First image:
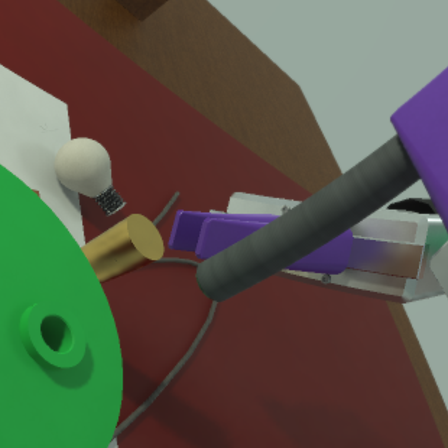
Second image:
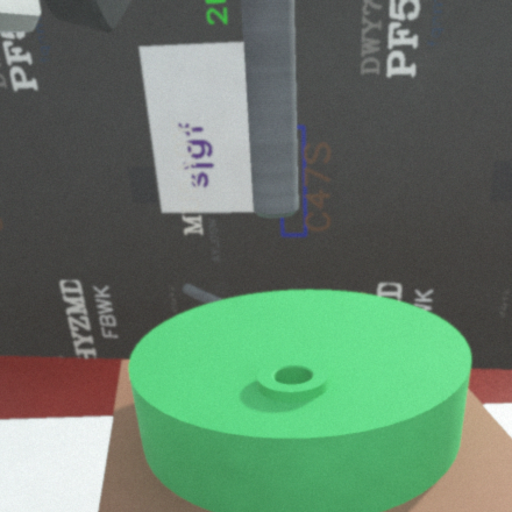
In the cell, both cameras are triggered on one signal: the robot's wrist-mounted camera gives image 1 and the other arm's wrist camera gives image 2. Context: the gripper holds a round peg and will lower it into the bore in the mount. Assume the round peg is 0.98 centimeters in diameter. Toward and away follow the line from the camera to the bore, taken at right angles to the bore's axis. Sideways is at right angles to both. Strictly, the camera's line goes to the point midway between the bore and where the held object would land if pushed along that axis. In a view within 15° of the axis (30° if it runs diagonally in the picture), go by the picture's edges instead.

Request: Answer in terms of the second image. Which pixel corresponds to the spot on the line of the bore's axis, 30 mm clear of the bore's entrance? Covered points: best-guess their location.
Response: (288, 258)
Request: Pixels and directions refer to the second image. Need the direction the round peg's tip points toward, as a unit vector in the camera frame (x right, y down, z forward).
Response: [0.03, 0.86, 0.51]
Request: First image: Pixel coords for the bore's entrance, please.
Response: (57, 333)
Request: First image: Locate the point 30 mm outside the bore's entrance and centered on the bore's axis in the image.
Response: (154, 292)
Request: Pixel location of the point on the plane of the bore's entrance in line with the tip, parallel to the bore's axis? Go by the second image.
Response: (283, 380)
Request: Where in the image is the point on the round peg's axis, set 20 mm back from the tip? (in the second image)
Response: (271, 111)
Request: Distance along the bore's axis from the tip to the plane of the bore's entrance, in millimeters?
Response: 40.9 mm
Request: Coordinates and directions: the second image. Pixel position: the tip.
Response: (276, 214)
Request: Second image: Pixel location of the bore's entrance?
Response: (292, 374)
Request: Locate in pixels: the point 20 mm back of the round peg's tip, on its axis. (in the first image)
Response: (288, 238)
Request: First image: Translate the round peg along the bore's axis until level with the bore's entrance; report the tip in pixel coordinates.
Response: (69, 344)
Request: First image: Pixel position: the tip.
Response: (207, 284)
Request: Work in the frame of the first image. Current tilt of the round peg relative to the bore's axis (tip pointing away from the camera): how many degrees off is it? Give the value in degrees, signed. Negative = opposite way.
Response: 0
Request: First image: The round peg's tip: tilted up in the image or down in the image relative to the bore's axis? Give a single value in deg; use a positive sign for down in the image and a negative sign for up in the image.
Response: 0
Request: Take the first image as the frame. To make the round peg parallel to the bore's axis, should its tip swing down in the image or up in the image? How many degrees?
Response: 0°
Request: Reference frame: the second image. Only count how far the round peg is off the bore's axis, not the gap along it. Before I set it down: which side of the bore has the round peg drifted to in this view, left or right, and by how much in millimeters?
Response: Left, 2.5 millimeters
